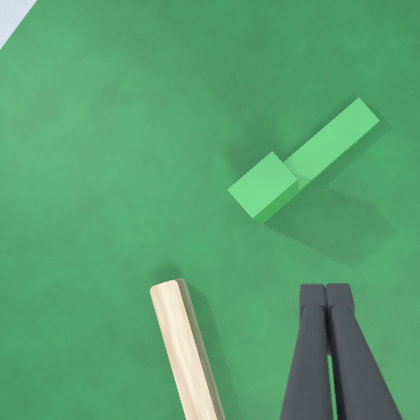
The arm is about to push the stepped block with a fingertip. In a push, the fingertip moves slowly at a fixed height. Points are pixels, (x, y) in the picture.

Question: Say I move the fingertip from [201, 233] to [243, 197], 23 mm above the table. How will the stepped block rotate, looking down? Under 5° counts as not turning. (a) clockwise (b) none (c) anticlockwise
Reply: b
